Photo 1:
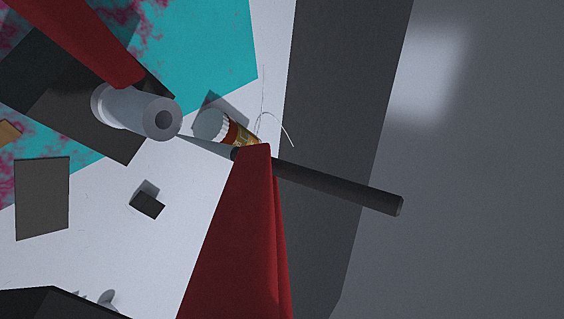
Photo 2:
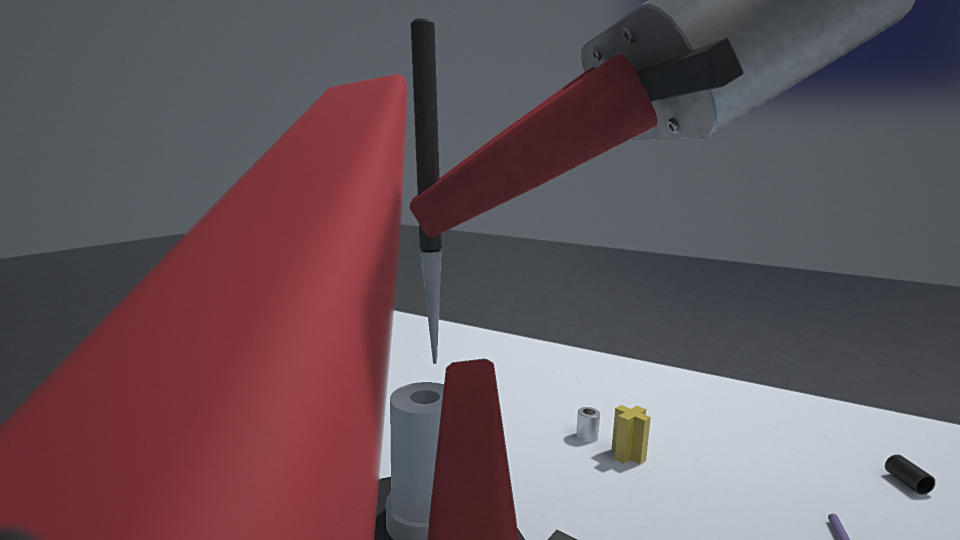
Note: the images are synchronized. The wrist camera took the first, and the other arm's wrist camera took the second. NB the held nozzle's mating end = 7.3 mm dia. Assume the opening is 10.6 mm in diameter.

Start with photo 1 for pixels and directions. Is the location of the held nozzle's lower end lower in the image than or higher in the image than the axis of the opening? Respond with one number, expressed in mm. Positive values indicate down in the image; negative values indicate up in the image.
5.4
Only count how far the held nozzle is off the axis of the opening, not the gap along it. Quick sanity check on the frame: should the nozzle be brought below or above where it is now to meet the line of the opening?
Above
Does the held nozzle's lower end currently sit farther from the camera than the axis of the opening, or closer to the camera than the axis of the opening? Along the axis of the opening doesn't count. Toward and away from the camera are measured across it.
Farther
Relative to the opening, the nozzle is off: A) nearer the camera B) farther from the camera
B
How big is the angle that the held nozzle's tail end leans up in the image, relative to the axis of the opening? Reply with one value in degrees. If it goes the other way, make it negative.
1
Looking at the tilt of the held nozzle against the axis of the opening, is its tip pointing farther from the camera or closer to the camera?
Closer
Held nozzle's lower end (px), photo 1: (176, 134)
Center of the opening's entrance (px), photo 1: (164, 120)
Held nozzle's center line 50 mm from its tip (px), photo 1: (251, 159)
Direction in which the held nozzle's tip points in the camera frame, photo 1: [-0.86, -0.26, 0.45]
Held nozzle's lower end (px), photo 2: (434, 363)
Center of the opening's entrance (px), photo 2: (425, 396)
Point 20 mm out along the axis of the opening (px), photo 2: (425, 343)
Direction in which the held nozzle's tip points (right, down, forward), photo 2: [0.02, 0.98, 0.21]
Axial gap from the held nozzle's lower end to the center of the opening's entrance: 10.7 mm
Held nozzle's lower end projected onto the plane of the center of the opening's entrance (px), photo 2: (434, 390)
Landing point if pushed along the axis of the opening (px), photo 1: (163, 130)
